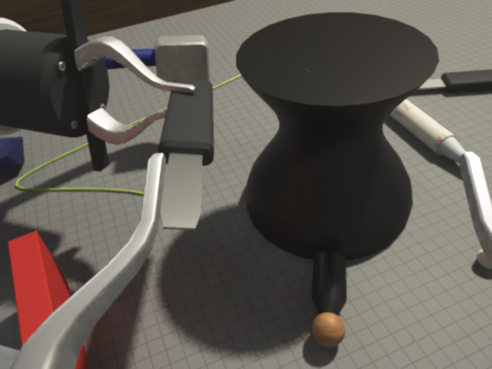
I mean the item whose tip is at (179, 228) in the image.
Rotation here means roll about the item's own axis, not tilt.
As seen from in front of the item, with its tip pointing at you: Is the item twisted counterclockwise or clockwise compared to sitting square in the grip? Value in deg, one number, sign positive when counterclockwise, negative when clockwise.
-6
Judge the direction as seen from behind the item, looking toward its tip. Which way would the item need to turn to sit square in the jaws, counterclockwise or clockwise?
Clockwise
